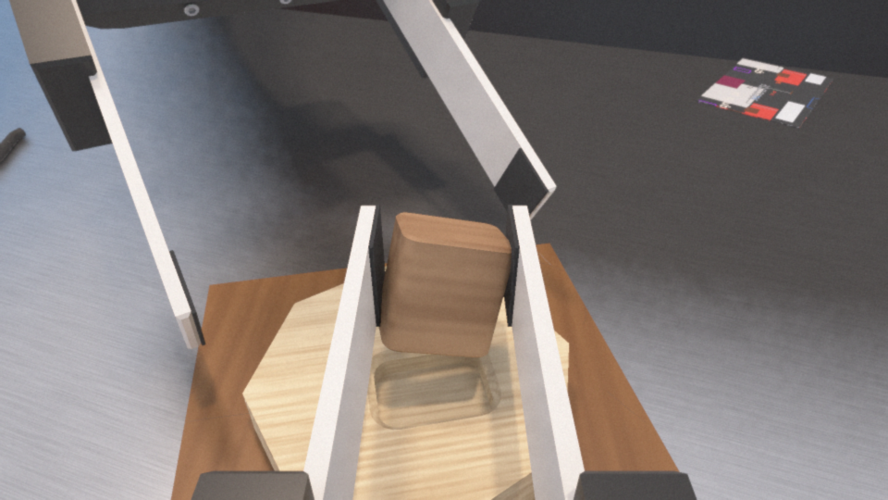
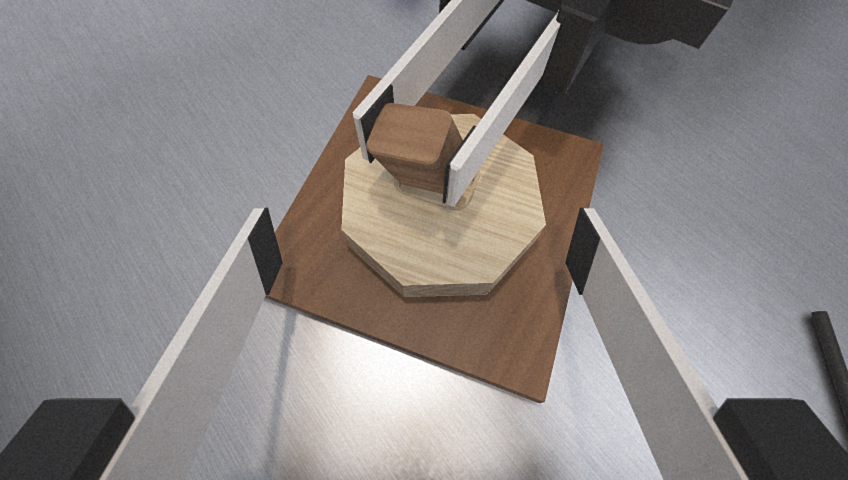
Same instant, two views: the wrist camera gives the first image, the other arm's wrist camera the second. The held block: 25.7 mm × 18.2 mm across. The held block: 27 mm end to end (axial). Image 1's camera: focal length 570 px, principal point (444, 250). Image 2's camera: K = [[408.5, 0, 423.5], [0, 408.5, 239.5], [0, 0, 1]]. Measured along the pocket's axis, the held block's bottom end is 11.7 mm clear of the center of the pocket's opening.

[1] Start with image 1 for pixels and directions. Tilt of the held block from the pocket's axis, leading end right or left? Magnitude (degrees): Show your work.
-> Leading end at (431, 335)
20 mm back along its center line: (448, 259)
If it were straight, that would be at (430, 272)
The difference has a component of 18.6 px right
At about 4.46 px/mm, that's 18.6 / 4.46 = 4.2 mm
Its back end leans asin(4.2 / 20) = 12° that way, so its leading end points left
Answer: 12° left
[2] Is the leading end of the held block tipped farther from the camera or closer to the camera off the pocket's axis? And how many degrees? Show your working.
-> If it were straight, the held block would be seen about 43° from end-on
It's seen about 62° from end-on
Its back end leans 62 - 43 = 19° farther from the camera, so its leading end points closer to the camera
Answer: 19° closer
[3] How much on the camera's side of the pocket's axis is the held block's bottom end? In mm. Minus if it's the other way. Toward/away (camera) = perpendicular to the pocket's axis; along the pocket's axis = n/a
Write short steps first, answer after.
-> Image 1: leading end at (431, 335), pocket at (432, 380)
Image 2: leading end at (433, 167), pocket at (437, 177)
Let g be the gap along the axis, d the offset away from image 1's camera, and s the offset to the right in image 1
s ≈ -0.1 mm
In image 1 it looks 10.6 mm out along the axis: 0.63 g + 0.78 d = 10.6
In image 2 it looks 3.3 mm out along the axis: 0.56 g - 0.75 d + 0.36 s = 3.3
Solving: g = 11.6 mm, d = 4.2 mm
Answer: -4.2
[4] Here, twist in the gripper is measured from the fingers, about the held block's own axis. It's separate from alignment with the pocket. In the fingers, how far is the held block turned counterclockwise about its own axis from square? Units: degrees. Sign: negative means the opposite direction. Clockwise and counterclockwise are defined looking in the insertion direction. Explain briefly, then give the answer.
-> Across its leading end, its midline runs from (381, 331) to (478, 339)
Square in the fingers, that would run from (381, 326) to (480, 345)
So it's rolled about 12° counterclockwise
Answer: 12
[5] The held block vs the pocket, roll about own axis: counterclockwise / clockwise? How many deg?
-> 1° clockwise
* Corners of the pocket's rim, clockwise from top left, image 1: (371, 358), (477, 342), (498, 405), (380, 425)
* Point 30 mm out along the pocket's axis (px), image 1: (431, 291)
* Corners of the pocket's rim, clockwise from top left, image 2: (413, 147), (478, 167), (462, 209), (394, 187)
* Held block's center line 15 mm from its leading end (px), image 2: (420, 149)
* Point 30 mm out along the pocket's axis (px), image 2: (441, 126)
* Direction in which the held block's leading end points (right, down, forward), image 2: [0.32, 0.25, 0.91]
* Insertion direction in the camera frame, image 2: [-0.02, 0.42, 0.91]
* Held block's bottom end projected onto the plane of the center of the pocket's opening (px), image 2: (432, 185)
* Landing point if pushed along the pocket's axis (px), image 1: (431, 367)
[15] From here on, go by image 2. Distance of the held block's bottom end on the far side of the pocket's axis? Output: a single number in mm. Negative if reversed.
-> -3.8
